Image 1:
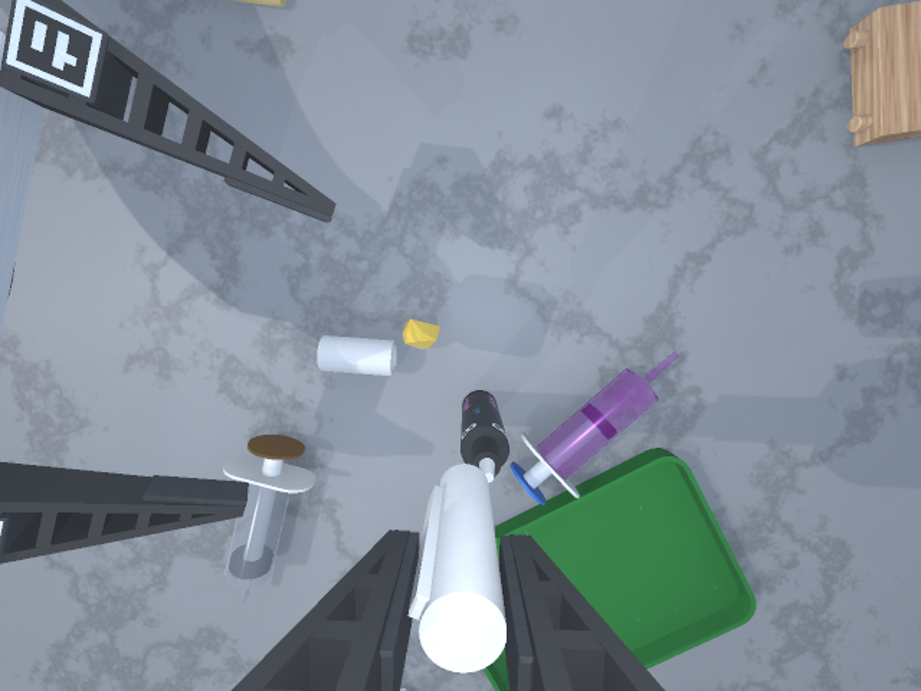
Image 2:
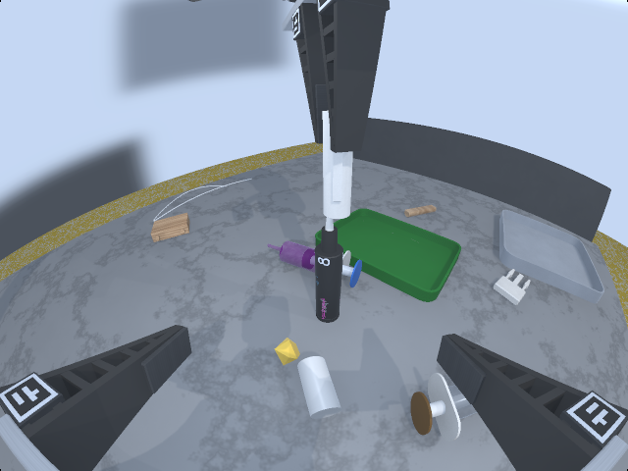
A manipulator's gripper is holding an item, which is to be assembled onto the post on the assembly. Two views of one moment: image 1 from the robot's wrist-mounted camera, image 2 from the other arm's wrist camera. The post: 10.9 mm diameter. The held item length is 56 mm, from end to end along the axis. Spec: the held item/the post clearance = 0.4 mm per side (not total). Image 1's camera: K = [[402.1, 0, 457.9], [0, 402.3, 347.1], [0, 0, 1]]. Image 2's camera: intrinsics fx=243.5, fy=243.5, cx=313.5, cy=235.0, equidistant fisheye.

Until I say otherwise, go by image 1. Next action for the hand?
Move the item 7.9 mm right and 0.7 mm towards the camera. Then push it straight on.
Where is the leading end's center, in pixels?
(464, 486)
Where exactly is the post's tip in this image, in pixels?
(488, 477)
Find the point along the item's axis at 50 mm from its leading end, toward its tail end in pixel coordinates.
(463, 606)
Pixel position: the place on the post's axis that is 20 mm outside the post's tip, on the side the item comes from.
(492, 509)
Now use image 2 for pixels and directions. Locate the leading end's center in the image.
(336, 213)
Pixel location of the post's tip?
(329, 214)
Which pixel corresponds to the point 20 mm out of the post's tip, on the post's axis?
(330, 182)
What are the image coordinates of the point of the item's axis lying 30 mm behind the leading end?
(337, 161)
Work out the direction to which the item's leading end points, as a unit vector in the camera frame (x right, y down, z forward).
[0.02, 0.85, 0.52]
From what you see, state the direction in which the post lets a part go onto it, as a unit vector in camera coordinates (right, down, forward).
[0.02, 0.85, 0.52]
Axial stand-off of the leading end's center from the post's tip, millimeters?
4.2 mm
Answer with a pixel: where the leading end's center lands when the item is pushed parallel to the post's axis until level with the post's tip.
(336, 219)
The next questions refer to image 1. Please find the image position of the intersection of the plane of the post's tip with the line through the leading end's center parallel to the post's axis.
(464, 481)
